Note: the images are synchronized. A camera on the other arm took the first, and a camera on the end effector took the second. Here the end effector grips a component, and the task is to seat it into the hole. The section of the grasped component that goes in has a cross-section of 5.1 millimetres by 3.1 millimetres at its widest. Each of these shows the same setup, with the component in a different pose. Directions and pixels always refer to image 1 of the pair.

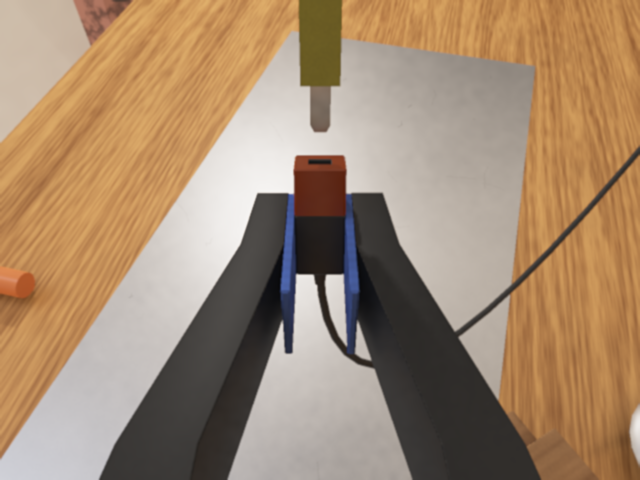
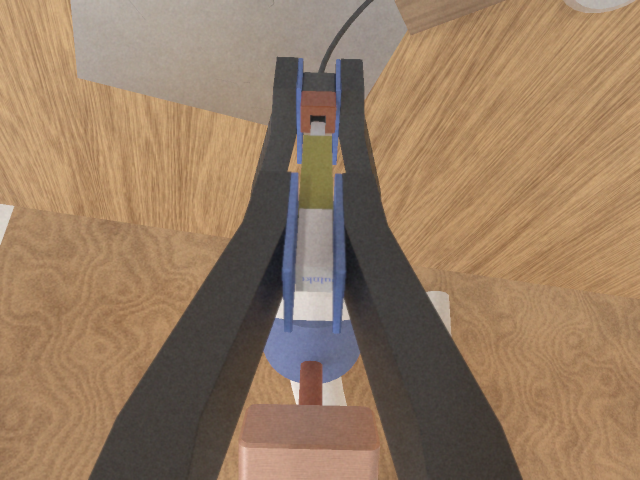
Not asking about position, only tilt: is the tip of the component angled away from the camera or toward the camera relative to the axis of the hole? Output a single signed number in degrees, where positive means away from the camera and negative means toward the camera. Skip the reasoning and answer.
0
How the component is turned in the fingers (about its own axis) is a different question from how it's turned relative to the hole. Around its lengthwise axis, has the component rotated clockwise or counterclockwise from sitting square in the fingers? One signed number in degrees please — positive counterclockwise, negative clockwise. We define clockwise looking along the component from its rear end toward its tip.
0
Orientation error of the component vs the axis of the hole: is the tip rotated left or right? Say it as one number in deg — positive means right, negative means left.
0
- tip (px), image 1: (320, 131)

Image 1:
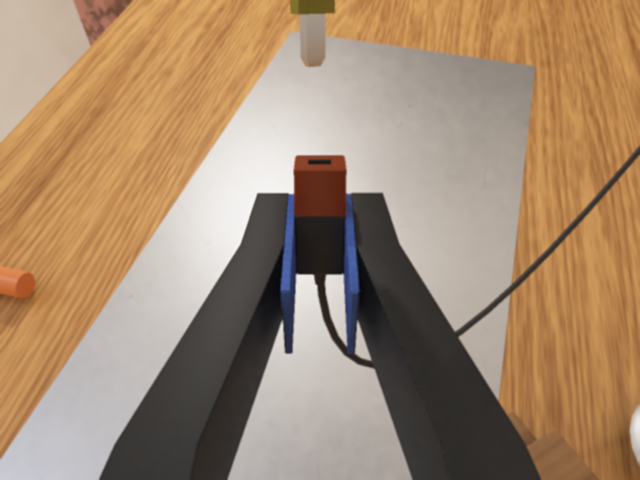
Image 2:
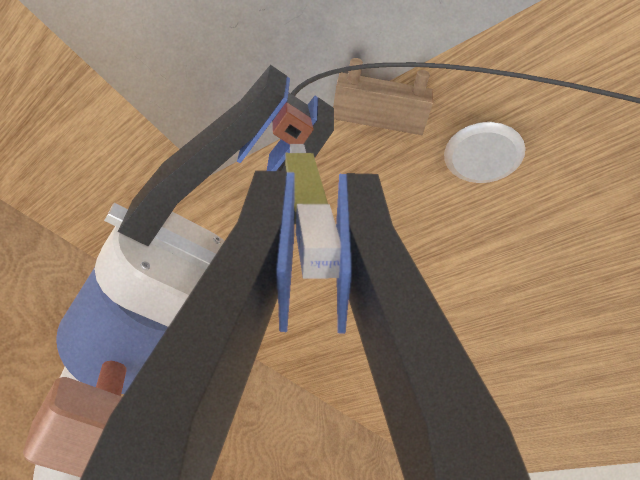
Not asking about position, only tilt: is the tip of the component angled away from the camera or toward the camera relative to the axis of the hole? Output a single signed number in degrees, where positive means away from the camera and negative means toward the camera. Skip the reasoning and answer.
-2
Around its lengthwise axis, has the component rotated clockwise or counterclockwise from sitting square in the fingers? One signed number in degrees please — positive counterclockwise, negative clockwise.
-2
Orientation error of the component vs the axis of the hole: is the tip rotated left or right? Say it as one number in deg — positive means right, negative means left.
0
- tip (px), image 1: (312, 66)

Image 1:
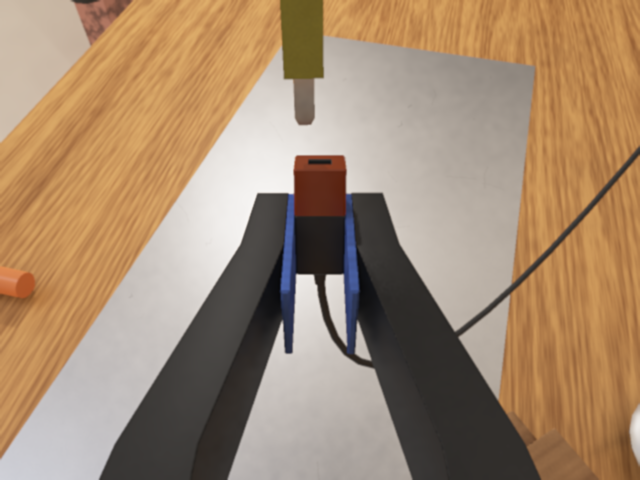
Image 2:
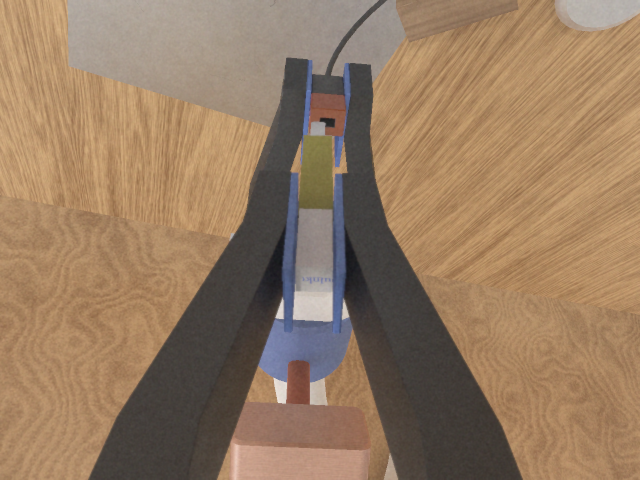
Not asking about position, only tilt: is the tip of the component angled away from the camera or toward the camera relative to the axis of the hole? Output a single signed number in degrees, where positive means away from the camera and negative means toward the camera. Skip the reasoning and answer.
0
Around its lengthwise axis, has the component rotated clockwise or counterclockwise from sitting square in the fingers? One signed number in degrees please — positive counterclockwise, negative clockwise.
0
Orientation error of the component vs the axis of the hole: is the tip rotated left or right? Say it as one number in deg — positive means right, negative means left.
+1
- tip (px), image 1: (304, 124)

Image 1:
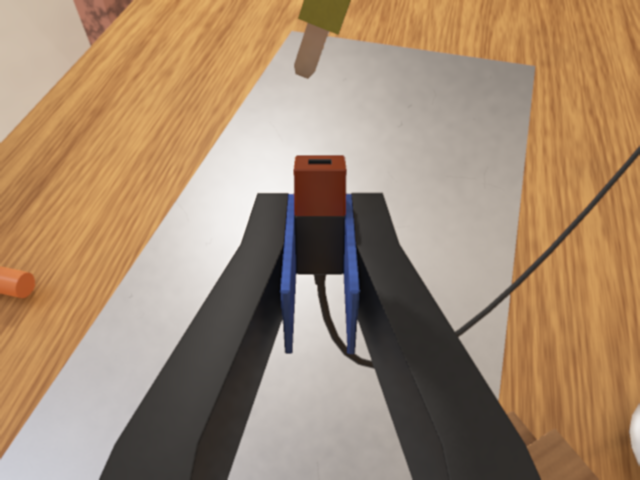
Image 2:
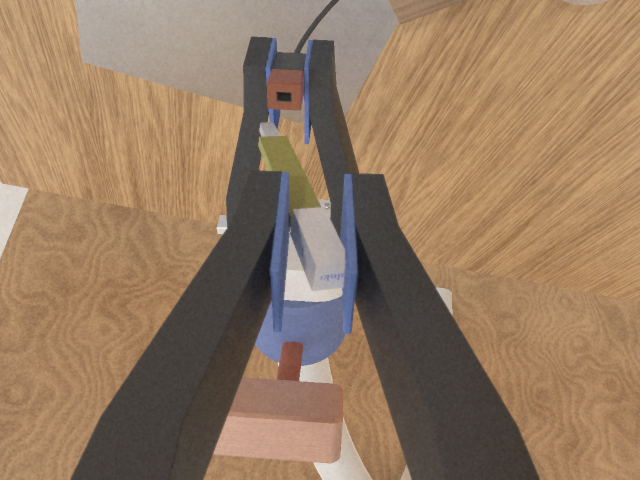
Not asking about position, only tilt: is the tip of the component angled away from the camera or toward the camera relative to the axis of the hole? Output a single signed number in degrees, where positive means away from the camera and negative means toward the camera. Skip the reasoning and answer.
+1
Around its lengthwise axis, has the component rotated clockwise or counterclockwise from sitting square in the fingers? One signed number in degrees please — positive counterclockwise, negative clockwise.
-6
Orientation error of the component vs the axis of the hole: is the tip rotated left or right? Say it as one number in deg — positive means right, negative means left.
-20
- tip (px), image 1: (302, 76)

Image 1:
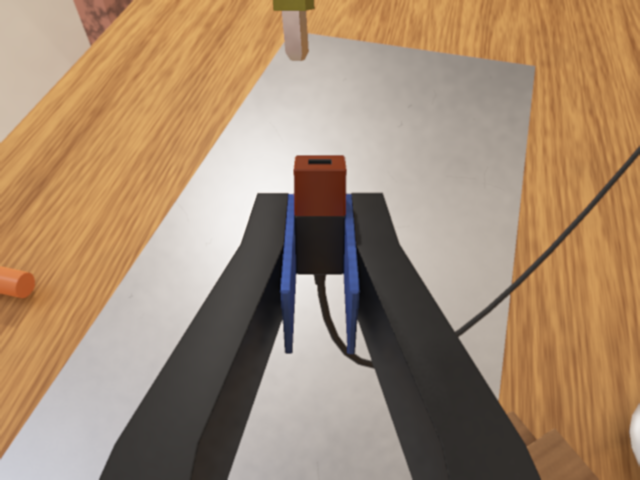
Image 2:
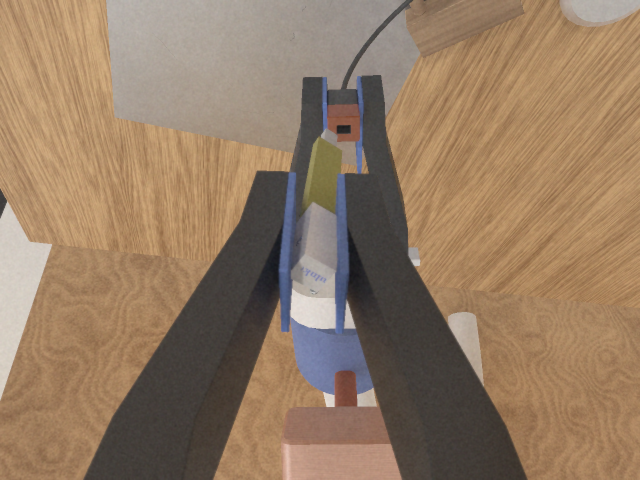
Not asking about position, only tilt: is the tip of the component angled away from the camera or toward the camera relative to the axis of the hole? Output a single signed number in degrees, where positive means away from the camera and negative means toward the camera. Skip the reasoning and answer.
0
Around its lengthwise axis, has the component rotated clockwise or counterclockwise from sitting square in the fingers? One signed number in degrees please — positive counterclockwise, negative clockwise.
-31
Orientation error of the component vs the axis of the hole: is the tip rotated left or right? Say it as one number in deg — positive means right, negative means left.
+3
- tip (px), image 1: (297, 60)

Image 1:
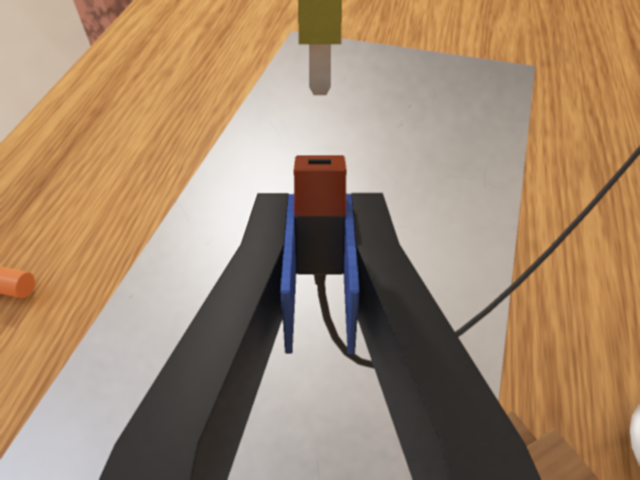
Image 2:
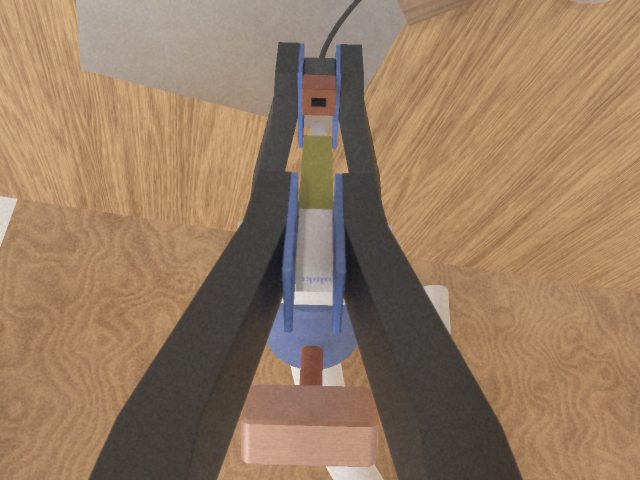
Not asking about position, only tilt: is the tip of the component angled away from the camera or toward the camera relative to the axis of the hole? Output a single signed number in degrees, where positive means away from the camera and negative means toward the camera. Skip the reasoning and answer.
0
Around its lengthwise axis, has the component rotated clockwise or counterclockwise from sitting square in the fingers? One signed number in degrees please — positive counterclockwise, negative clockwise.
0
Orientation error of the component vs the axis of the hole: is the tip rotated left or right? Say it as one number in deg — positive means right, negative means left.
0
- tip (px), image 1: (320, 94)
